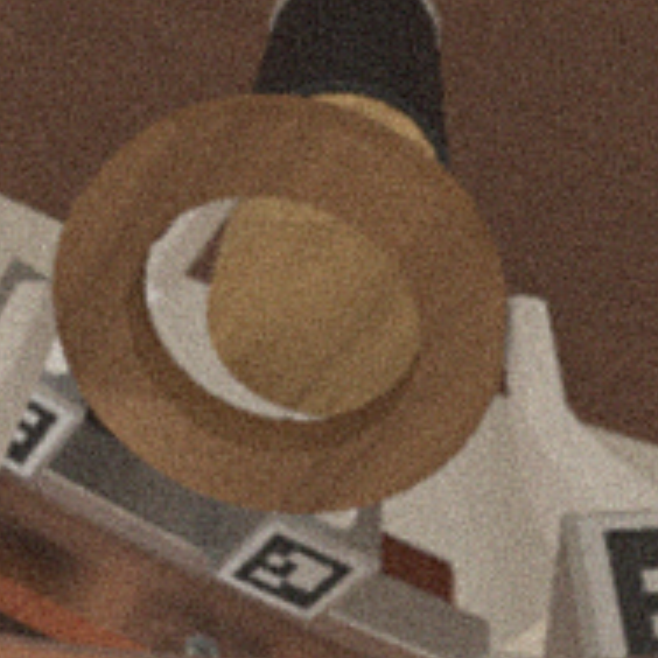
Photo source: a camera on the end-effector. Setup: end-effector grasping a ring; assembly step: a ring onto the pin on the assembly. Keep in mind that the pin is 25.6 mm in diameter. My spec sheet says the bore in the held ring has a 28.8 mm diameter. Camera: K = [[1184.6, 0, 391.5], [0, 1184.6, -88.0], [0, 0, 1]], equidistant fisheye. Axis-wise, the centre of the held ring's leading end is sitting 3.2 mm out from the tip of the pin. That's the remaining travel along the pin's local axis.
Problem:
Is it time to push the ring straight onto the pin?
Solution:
No. Tilt the ring's tail end 7° to the right and 4° away from the viewer, pivoting on its leading end. Move the ring 5 mm to the right and 4 mm away from the viewer. Then guide it straight on.

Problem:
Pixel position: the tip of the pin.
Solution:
[326, 324]

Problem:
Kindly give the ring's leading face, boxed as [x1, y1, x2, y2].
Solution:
[75, 93, 506, 478]

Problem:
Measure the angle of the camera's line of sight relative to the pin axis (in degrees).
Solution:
35°

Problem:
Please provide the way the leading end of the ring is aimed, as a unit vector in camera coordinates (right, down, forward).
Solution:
[0.11, -0.16, 0.98]

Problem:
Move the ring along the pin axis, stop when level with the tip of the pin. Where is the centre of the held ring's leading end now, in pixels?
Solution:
[285, 285]

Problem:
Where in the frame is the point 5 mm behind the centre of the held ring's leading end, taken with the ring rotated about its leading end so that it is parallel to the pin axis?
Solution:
[278, 329]
